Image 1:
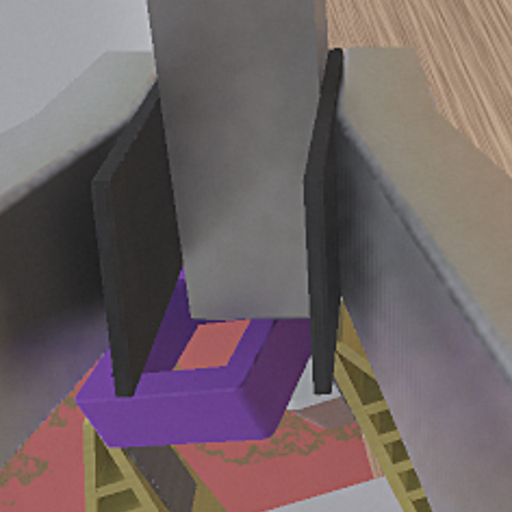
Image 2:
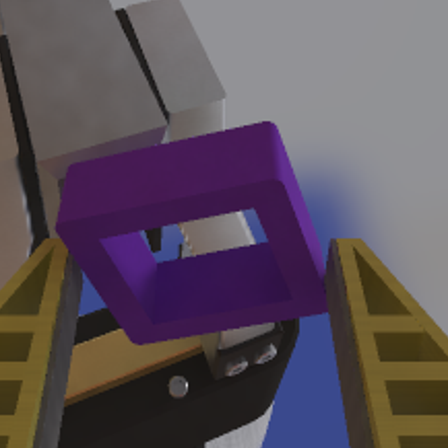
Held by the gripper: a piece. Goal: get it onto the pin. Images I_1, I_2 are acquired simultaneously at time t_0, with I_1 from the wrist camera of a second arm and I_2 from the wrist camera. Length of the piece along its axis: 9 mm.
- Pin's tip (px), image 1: (269, 285)
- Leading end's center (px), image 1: (196, 320)
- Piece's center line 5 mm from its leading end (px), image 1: (213, 347)
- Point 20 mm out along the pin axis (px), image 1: (280, 400)
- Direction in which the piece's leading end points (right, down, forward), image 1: [-0.38, -0.81, -0.45]
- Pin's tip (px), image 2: (113, 199)
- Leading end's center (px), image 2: (200, 209)
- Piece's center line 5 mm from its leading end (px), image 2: (199, 243)
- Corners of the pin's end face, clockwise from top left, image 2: (57, 179), (159, 150), (162, 217), (68, 247)
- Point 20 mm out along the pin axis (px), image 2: (160, 341)
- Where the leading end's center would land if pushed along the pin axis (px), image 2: (184, 176)
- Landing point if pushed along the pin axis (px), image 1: (191, 285)
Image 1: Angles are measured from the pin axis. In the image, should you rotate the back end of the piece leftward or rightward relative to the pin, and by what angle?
Leftward, 21°
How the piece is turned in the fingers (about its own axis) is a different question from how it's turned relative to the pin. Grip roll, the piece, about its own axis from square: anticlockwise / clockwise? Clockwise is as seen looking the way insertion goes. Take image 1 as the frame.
Anticlockwise
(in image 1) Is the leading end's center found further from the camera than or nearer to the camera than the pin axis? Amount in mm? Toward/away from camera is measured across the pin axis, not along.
Further, 2.2 mm
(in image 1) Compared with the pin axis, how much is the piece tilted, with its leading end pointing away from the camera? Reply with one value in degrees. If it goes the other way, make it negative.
6
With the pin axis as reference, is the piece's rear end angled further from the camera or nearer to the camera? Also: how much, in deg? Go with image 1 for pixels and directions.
Nearer, 6°
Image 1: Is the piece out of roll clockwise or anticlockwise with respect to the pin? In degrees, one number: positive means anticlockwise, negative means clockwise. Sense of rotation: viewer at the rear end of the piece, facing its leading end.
17
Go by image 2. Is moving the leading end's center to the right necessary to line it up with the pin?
No
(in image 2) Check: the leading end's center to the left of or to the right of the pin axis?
Right
